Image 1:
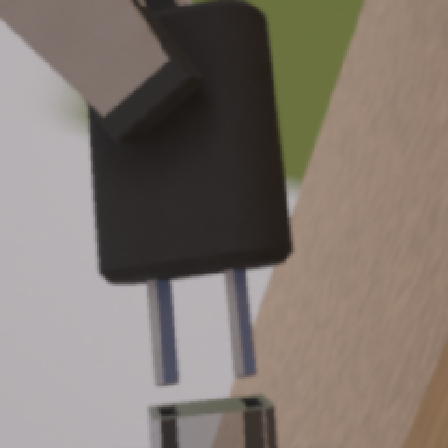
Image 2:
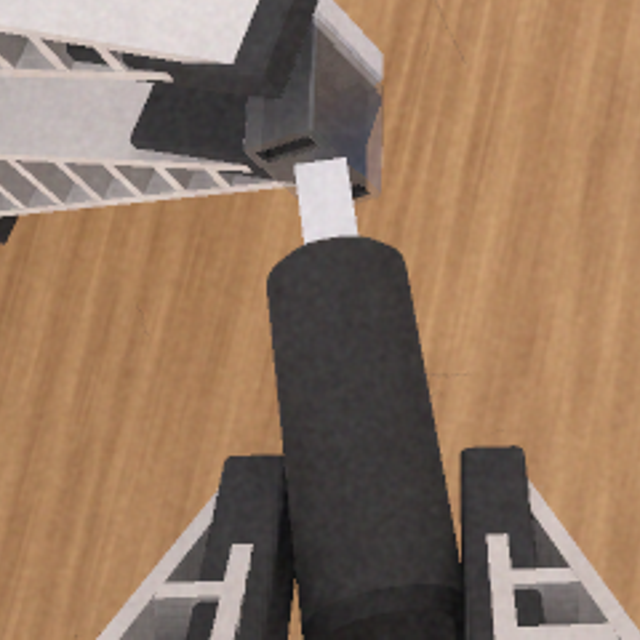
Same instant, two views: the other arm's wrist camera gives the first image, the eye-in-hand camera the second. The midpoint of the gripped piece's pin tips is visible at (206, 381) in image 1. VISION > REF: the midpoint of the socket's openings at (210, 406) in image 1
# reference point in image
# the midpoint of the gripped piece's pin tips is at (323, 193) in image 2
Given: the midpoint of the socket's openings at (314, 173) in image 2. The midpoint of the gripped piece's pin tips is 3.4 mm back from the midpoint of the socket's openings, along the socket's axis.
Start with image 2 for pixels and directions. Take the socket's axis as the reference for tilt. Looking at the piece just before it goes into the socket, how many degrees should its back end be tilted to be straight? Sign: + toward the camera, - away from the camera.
-6°
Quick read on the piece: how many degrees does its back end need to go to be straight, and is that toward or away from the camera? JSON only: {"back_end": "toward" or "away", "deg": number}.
{"back_end": "away", "deg": 6}
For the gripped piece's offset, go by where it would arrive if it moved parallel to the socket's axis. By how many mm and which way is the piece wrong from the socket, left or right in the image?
1.2 mm right
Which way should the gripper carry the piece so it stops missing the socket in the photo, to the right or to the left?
It should carry it to the left.
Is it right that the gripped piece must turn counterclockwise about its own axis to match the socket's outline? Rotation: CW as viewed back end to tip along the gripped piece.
yes
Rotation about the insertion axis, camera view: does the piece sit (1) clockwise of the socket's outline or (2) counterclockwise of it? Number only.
1
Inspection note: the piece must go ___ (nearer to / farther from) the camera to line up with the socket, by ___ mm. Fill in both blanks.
Farther from, 1.0 mm
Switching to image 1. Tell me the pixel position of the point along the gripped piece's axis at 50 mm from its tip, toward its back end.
(177, 67)
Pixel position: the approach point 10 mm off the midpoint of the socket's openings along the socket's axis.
(206, 339)
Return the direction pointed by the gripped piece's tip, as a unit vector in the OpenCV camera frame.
[0.11, 0.97, -0.24]
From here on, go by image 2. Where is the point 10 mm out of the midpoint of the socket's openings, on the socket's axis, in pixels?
(311, 243)
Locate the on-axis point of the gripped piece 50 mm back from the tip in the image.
(379, 588)
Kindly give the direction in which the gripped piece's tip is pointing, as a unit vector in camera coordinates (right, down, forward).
[-0.19, -0.71, 0.68]
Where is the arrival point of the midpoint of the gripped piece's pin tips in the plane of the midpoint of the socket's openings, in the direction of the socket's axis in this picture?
(324, 170)
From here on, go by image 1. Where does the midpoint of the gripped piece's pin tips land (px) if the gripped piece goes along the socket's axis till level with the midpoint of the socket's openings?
(207, 404)
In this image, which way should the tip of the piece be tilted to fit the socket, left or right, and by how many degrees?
Left, 2 degrees
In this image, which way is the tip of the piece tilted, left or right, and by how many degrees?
Right, 2 degrees
